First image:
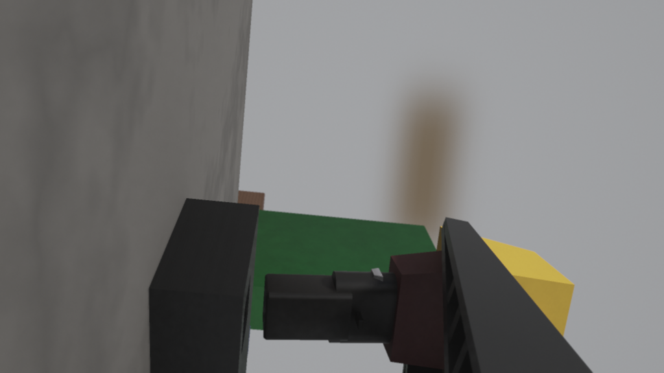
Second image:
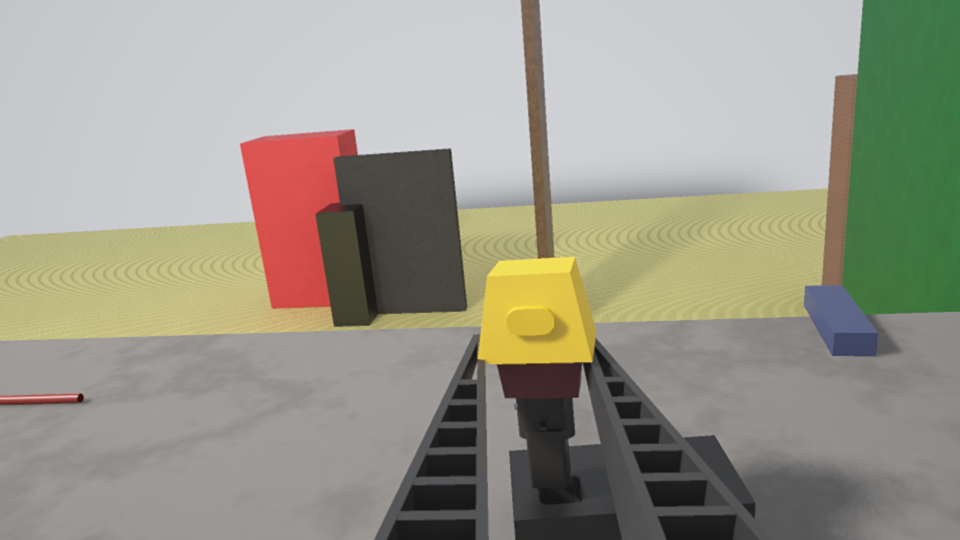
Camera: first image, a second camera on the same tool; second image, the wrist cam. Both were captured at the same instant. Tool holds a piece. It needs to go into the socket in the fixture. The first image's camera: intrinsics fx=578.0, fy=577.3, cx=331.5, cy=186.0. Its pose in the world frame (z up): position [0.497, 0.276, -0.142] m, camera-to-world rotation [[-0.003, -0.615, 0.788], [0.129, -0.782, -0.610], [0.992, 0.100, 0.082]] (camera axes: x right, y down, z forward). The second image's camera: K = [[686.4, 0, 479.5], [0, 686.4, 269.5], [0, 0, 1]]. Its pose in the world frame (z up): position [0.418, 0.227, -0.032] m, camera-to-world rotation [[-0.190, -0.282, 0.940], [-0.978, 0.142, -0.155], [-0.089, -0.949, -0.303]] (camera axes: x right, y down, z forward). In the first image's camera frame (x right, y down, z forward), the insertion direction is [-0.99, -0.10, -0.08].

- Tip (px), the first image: (264,305)
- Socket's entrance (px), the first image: (246,313)
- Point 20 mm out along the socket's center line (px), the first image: (346,322)
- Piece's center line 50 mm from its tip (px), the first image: (503,309)
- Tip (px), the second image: (551,479)
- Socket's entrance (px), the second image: (560,489)
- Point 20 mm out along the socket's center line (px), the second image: (556,424)
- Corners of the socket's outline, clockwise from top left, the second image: (537,478), (578,475), (584,501), (541,504)
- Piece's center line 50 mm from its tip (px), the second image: (535,301)
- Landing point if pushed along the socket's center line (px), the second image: (551,489)
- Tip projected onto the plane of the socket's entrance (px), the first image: (246,304)
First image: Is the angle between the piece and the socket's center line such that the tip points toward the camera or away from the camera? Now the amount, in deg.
Toward, 3 degrees
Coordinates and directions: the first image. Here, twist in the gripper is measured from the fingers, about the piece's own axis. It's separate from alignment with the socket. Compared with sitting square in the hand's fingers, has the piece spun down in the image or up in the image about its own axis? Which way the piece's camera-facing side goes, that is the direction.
Up
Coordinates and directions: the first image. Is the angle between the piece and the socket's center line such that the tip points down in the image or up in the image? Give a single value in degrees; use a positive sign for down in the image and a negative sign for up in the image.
+4
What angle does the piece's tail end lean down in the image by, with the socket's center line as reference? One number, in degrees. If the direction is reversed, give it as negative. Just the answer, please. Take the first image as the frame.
-4
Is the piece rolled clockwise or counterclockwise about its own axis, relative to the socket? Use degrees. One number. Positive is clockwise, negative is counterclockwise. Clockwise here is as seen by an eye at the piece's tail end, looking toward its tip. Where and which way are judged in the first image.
+11
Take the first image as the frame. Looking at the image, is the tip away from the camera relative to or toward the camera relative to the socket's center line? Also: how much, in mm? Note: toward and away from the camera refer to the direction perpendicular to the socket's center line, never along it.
Toward, 1 mm
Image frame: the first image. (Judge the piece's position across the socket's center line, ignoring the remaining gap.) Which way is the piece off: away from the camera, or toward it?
toward
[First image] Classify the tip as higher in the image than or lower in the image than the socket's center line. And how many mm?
Higher, 2 mm
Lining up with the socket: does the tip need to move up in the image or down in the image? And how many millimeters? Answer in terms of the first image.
Down, 2 mm
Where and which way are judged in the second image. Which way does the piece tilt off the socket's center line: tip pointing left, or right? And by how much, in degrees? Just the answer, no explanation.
Right, 1 degree
